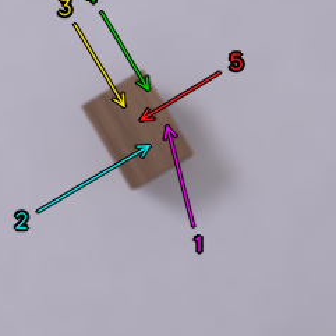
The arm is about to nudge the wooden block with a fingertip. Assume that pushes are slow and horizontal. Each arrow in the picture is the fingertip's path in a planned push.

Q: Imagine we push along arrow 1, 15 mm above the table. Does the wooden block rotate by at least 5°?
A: Yes
